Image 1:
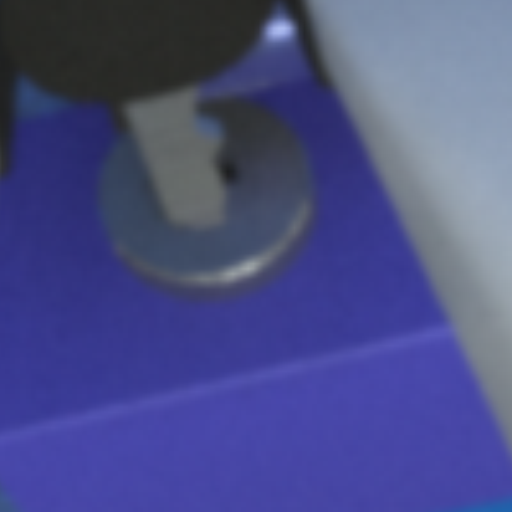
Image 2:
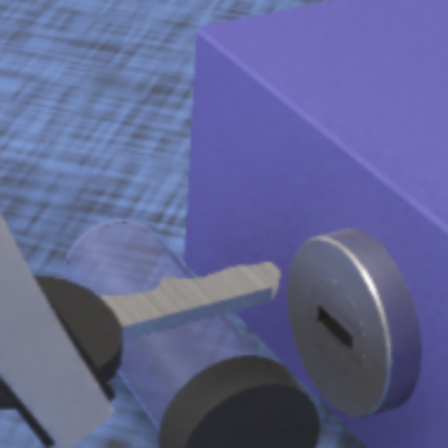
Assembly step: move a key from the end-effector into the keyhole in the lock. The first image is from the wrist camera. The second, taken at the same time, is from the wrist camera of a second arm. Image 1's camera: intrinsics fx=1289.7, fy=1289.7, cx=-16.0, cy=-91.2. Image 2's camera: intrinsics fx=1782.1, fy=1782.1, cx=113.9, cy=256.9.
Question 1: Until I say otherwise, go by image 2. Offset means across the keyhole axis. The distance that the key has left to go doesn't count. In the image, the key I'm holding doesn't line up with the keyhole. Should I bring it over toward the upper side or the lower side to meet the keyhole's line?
lower

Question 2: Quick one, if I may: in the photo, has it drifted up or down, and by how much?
Up, 9.9 mm

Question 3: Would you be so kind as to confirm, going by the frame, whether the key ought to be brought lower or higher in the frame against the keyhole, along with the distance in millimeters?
Lower, 9.9 mm

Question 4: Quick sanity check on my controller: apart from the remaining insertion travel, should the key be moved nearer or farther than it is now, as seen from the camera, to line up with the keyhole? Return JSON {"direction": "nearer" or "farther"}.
{"direction": "farther"}

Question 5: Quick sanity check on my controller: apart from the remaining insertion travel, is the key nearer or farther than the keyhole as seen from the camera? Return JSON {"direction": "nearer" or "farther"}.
{"direction": "nearer"}
